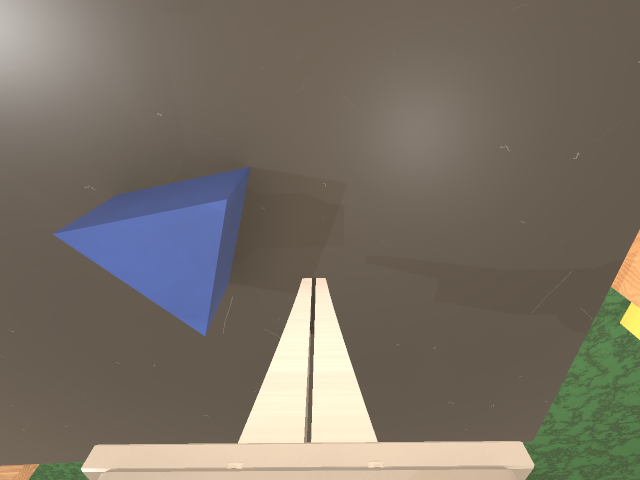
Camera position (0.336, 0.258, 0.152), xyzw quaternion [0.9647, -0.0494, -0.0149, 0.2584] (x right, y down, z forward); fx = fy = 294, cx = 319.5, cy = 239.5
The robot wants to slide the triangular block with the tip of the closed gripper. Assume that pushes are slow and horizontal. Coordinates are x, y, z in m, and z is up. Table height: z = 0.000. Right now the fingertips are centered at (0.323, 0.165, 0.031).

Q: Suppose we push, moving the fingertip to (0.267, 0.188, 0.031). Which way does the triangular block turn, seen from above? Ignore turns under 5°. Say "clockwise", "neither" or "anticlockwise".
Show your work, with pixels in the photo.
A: The push goes from (314, 280) to (193, 251).
In the photo, it goes mostly left.
The center of mass is at (183, 238). Projected to the push's height, it's at (176, 248).
The push's line passes through the center of mass.
Pushing left, through the center of mass, slides it with almost no turn.
Answer: neither
